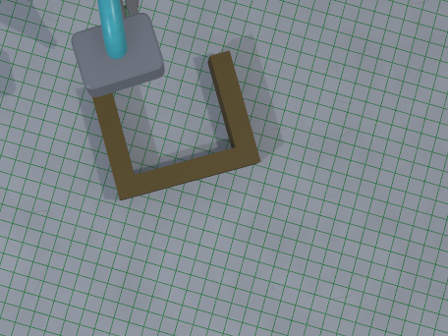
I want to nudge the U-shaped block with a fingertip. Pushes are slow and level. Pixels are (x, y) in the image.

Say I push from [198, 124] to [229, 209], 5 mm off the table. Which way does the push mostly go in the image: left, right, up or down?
down

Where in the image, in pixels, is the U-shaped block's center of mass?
[178, 140]

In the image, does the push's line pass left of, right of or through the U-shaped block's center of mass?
Right of it

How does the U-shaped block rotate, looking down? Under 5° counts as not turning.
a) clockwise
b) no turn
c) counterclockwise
a
